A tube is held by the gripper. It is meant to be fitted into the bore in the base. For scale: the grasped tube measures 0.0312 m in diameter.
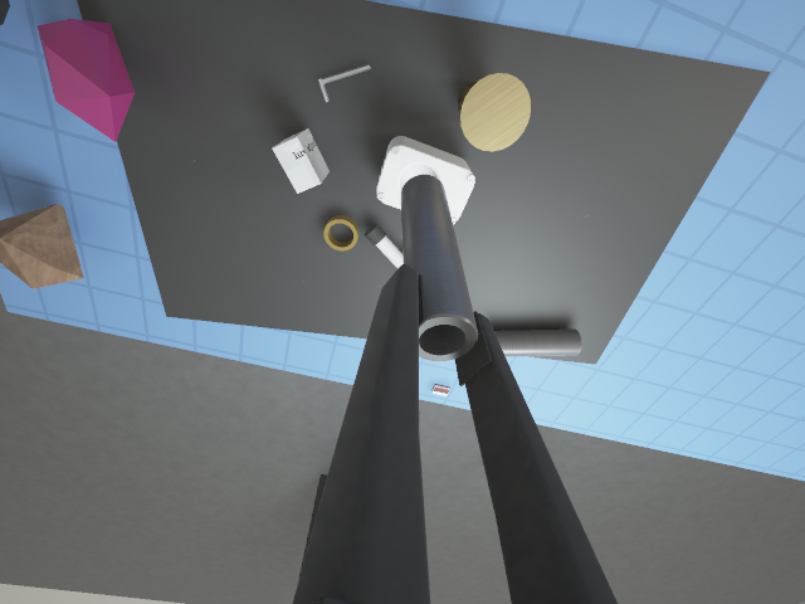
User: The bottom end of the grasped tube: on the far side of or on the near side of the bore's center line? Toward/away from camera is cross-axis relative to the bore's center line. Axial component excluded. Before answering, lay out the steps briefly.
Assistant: Tip at (423, 196), bore at (419, 184)
Gap along the axis ≈ 53.4 mm
Pushed straight in, it lands at (420, 175)
Its miss has a component of 8.4 px to the near side
Scale that way ≈ 1.23 px/mm
Offset = 8.4 / 1.23 = 6.8 mm
Answer: Near side
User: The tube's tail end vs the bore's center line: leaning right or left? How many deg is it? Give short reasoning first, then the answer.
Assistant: Tip at (423, 196)
50 mm back along its center line: (428, 236)
If it were straight, that would be at (426, 223)
The difference has a component of 0.5 px right
At about 1.71 px/mm, that's 0.5 / 1.71 = 0.3 mm
Its tail end leans asin(0.3 / 50) = 0° that way
Answer: 0°
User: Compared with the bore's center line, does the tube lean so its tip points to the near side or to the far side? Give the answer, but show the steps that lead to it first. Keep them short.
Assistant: If it were straight, the tube would be seen about 18° from end-on
It's seen about 27° from end-on
Its tail end leans 27 - 18 = 9° to the far side, so its tip points to the near side
Answer: Near side
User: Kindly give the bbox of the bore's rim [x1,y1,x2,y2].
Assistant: [399, 164, 438, 203]
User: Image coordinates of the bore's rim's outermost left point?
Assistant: (400, 187)
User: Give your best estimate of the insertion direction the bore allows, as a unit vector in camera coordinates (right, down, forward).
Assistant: [0.01, -0.56, 0.83]
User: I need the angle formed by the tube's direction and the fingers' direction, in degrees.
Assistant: 10
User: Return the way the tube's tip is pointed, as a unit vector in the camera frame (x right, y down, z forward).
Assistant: [-0.02, -0.69, 0.73]
